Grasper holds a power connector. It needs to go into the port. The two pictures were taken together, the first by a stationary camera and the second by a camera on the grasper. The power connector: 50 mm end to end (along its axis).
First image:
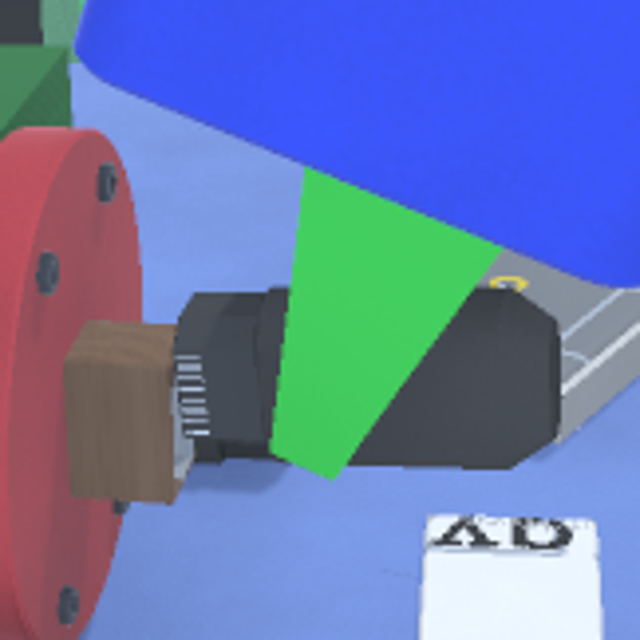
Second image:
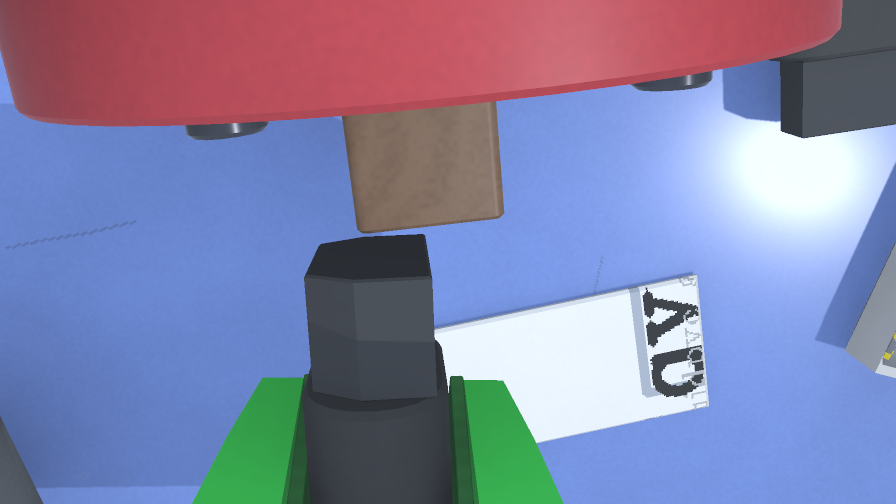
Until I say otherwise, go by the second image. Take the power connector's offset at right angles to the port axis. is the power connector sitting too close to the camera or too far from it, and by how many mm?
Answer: too close to the camera, 10.3 mm
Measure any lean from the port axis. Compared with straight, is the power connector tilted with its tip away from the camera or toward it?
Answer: It's tilted with its tip away from the camera.
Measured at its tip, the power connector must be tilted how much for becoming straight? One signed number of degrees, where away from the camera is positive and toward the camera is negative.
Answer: -5°
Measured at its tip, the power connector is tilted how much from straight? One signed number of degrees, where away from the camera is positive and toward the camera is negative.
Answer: +5°
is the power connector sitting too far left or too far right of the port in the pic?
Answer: too far left
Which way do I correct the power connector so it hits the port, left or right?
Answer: right
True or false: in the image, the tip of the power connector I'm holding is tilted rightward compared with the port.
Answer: True
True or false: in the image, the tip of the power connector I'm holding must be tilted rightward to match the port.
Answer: False
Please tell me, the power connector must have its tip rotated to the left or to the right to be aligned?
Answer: To the left.
